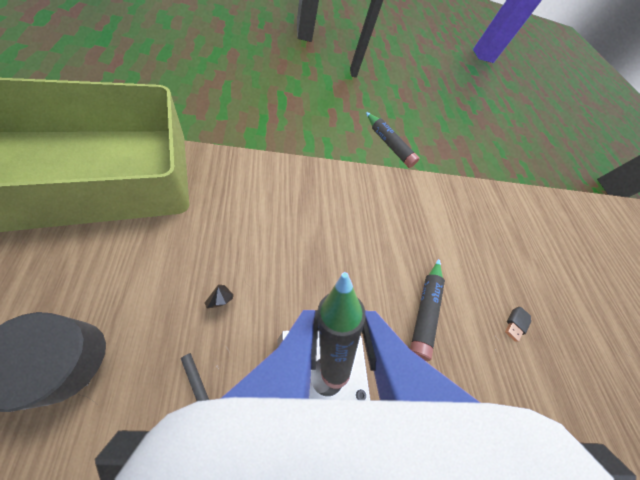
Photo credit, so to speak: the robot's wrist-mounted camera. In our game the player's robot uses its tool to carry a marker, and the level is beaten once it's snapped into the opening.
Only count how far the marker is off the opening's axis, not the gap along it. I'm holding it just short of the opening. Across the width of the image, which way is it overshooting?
To the right.
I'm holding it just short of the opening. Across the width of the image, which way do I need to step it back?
To the left.
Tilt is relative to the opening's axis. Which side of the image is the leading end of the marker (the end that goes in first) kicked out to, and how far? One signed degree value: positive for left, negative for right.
-14°
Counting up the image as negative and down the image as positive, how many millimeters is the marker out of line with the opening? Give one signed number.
-2.0 mm
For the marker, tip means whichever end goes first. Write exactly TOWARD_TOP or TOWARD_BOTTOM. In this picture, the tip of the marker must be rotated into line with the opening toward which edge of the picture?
TOWARD_TOP
